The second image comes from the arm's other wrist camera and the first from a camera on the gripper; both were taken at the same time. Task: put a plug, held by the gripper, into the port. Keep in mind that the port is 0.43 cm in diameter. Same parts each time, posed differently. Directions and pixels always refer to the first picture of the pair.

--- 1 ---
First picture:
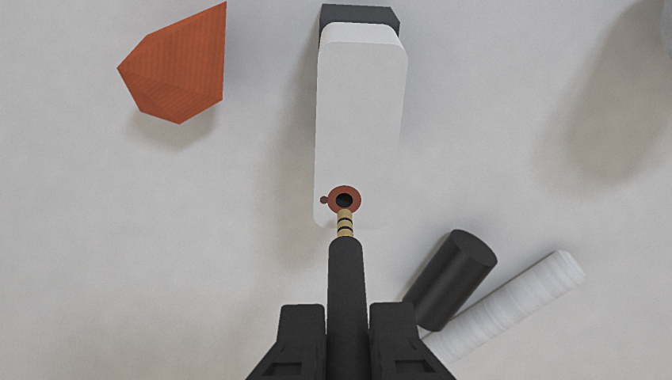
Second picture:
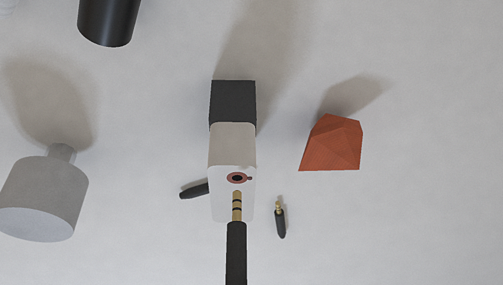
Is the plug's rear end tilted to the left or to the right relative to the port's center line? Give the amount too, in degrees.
0 deg
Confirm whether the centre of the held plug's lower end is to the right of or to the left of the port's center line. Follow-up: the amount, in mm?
0.0 mm
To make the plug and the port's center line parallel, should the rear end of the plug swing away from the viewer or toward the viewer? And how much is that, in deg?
0 deg
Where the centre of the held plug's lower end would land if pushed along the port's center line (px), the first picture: [344, 200]
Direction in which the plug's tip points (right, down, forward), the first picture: [0.00, -0.49, 0.87]

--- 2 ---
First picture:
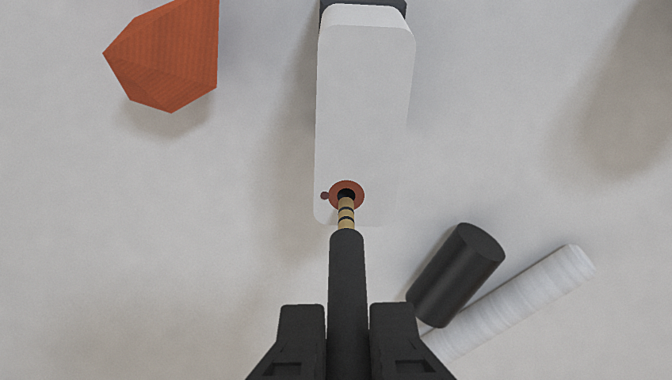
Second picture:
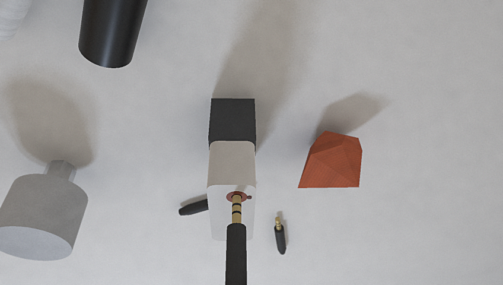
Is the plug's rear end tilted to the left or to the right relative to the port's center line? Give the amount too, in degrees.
0 deg
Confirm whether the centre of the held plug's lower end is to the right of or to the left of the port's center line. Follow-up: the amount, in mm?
0.1 mm left
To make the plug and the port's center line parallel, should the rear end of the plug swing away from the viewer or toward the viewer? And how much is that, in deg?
3 deg toward
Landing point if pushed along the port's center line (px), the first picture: [345, 200]
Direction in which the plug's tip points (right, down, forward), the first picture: [0.01, -0.56, 0.83]

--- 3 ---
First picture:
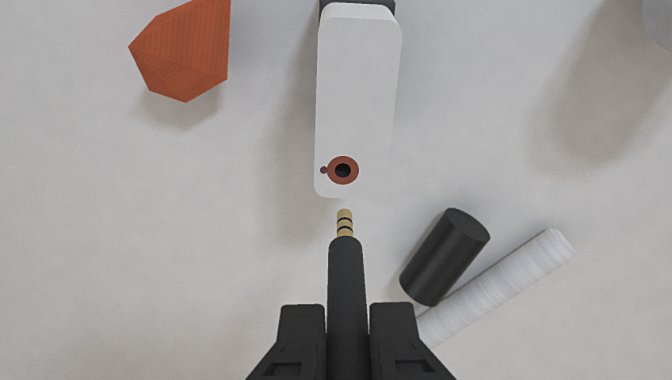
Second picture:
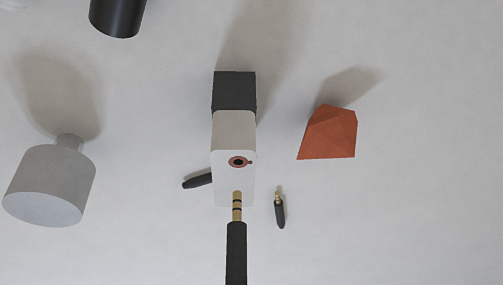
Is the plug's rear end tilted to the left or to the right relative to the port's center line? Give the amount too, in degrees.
0 deg
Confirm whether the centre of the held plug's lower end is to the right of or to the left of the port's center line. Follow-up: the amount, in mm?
0.1 mm right
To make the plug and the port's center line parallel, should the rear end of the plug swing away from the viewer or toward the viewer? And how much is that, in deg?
0 deg
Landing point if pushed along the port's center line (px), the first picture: [343, 180]
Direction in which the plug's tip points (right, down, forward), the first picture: [0.00, -0.49, 0.87]
